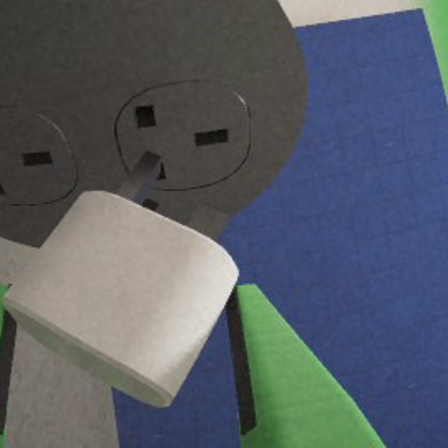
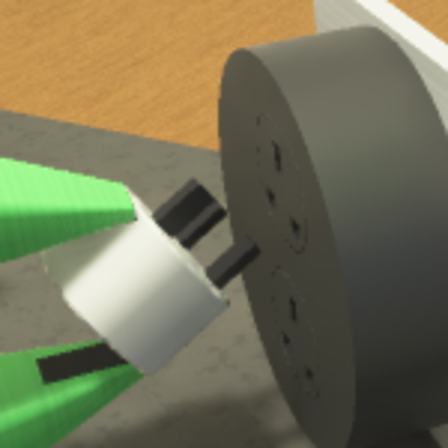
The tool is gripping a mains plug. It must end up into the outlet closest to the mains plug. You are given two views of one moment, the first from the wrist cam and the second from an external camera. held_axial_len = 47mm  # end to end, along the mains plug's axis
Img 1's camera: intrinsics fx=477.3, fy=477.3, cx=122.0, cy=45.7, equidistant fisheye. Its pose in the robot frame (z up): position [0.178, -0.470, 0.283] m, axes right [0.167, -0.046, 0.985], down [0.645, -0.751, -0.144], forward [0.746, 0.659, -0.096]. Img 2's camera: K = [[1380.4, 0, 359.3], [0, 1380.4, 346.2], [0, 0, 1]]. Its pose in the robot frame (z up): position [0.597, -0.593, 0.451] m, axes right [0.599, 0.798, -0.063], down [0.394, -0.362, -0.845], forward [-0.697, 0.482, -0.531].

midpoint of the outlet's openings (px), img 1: (184, 141)
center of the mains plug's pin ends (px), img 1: (187, 199)
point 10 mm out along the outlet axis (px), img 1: (188, 168)
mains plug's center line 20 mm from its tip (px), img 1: (148, 264)
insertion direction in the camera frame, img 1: [0.00, -0.55, 0.84]
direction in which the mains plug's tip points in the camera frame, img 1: [0.51, -0.58, 0.63]
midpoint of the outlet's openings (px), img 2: (280, 183)
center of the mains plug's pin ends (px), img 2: (219, 203)
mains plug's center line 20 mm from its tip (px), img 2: (166, 251)
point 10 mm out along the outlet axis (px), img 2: (246, 190)
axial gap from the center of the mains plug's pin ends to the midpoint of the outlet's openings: 18.7 mm
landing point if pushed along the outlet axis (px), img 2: (282, 189)
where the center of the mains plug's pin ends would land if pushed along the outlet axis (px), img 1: (180, 146)

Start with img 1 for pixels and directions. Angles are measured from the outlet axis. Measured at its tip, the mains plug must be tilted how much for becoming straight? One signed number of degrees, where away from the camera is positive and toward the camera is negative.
+3°

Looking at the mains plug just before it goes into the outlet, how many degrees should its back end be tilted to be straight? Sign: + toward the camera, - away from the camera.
+3°

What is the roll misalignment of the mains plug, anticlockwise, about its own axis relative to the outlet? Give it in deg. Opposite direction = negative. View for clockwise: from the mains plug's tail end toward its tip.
-10

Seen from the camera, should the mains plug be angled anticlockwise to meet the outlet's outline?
Yes

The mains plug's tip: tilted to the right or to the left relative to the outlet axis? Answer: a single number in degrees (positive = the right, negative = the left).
+31

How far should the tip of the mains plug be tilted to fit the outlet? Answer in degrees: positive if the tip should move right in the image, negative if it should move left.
-31°

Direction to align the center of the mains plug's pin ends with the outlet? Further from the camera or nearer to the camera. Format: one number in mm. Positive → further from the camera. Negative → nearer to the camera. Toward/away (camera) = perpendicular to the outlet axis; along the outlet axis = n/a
-1.8

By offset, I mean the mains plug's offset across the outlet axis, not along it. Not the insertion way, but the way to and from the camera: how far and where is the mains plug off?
1.8 mm too far from the camera

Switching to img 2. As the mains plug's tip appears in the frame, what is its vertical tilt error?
Tip tilted up

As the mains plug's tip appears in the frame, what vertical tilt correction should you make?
Tip tilted down
